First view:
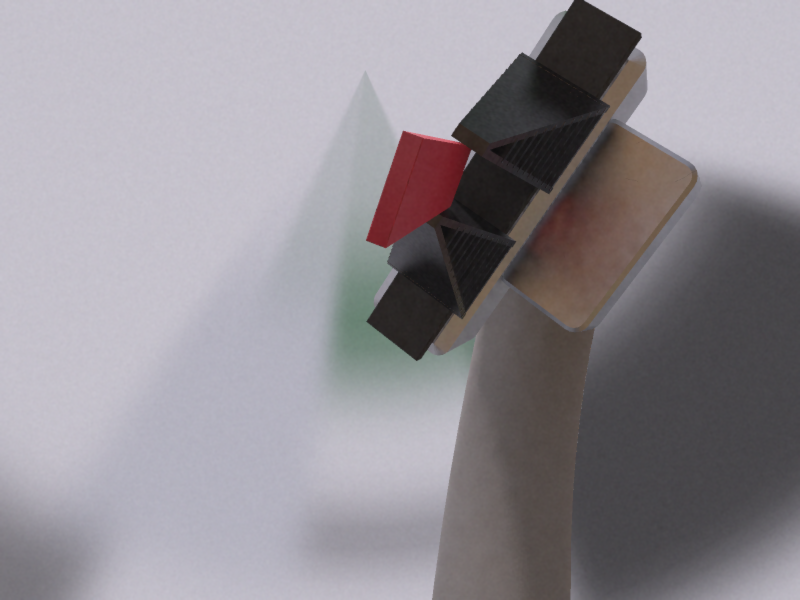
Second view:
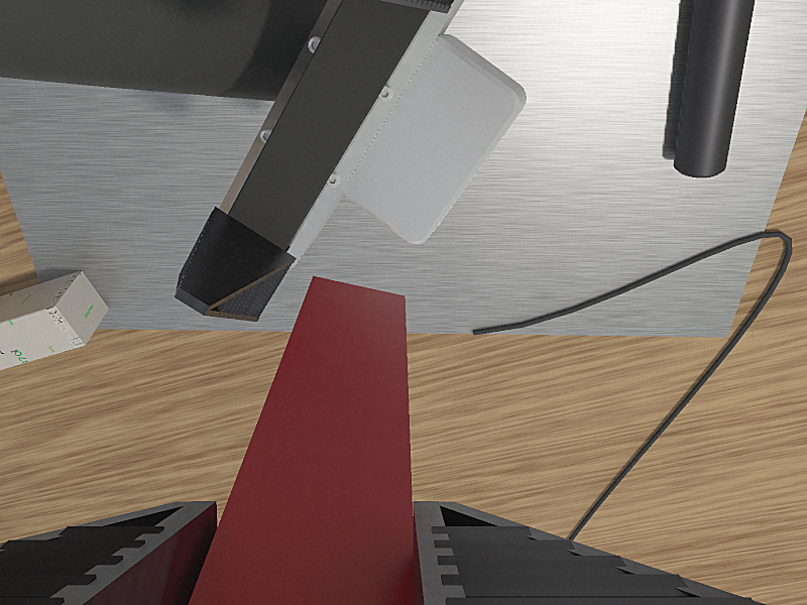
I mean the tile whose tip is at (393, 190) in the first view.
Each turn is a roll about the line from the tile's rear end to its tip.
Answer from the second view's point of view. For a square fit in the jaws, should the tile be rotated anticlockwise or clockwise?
Anticlockwise

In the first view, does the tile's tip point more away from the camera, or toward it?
Toward
